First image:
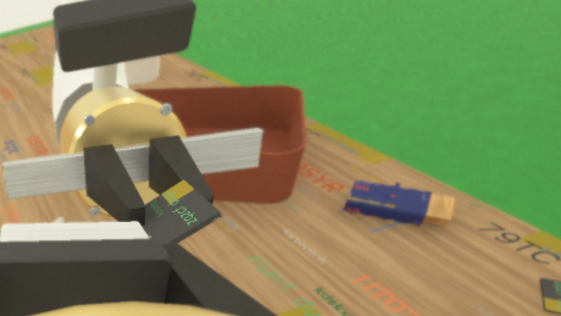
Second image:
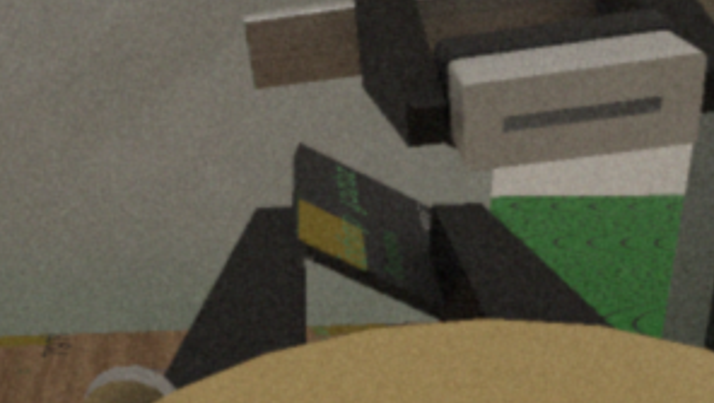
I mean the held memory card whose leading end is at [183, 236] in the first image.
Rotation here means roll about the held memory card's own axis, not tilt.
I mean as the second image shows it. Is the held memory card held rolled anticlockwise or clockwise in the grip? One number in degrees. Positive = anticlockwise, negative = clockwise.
-29

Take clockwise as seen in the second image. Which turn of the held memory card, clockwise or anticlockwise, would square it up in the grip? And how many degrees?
anticlockwise, 29°

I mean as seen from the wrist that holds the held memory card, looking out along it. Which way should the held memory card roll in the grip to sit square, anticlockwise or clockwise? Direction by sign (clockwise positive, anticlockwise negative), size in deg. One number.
-29

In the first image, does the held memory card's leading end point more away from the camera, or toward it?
toward

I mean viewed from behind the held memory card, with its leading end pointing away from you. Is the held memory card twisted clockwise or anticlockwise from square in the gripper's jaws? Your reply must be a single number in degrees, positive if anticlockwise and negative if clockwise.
-29
